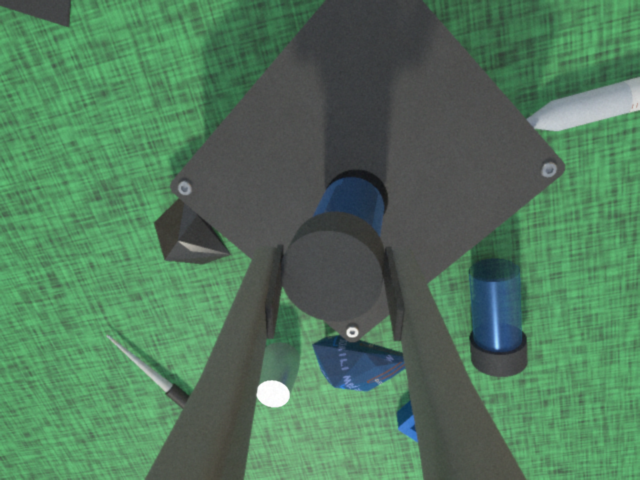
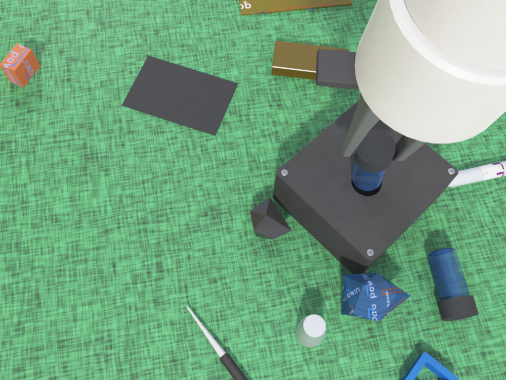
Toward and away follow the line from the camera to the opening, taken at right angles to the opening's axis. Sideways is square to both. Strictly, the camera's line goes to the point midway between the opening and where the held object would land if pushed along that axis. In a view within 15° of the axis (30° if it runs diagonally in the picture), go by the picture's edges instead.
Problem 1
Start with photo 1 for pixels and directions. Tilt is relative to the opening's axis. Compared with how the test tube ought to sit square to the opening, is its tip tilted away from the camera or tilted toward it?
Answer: Toward it
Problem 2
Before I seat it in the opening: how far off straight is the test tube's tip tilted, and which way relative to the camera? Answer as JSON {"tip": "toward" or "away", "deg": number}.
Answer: {"tip": "toward", "deg": 2}
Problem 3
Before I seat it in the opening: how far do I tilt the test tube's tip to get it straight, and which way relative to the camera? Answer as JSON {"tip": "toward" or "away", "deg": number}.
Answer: {"tip": "away", "deg": 2}
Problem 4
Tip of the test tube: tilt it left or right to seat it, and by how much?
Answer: Left by 6°
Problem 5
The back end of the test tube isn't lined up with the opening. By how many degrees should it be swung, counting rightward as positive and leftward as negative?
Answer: +6°
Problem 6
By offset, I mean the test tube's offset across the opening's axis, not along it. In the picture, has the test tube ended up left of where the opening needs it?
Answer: Yes
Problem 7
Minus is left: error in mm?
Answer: -1 mm
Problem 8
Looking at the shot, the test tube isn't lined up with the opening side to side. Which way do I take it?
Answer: Right
